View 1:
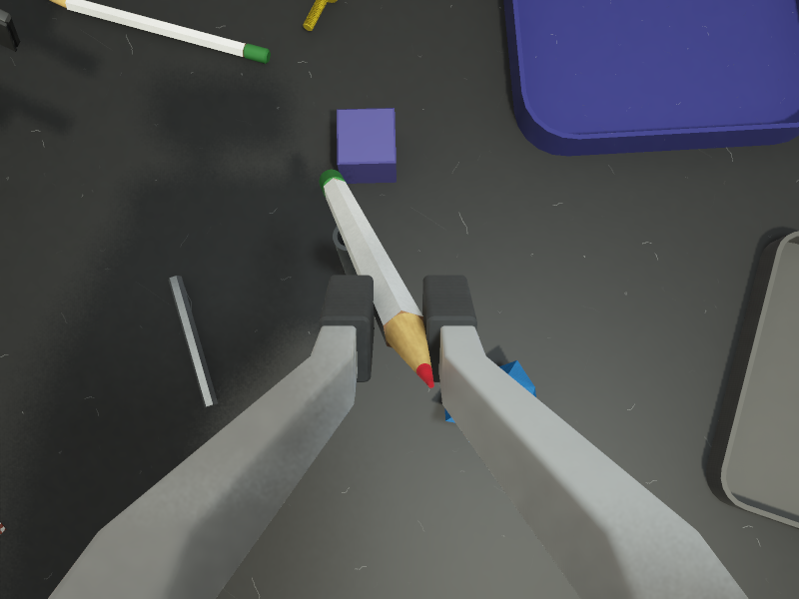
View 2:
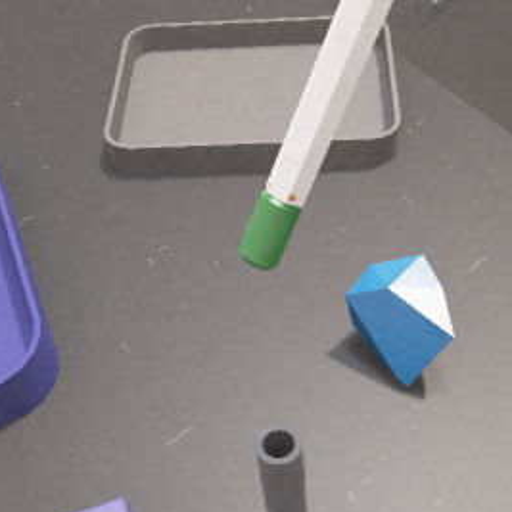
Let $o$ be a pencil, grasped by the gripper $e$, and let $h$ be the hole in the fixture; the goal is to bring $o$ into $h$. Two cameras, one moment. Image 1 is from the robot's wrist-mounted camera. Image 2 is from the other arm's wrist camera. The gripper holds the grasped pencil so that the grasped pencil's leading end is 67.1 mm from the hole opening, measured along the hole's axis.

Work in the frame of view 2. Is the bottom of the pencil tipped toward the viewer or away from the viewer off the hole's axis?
toward
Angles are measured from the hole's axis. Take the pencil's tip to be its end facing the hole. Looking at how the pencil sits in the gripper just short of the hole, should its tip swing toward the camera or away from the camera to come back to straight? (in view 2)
Its tip should swing 20.7° away from the camera.
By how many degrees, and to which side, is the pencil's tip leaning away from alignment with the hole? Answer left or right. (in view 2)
28.7 degrees, left
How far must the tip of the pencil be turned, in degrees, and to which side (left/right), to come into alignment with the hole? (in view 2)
28.7 degrees, right
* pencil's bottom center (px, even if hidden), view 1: [331, 180]
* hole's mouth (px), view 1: [347, 236]
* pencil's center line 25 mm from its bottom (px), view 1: [339, 198]
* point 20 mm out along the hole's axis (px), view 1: [343, 222]
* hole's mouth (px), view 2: [278, 443]
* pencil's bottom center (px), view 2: [256, 261]
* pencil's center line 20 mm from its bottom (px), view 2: [297, 163]
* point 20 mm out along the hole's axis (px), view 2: [273, 401]
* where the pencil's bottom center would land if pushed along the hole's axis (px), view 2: [278, 445]
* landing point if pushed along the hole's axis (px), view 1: [346, 235]
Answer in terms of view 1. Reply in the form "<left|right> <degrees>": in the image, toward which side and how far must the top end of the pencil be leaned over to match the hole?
left 2.5
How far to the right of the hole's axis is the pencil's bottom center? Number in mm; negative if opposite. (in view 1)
0
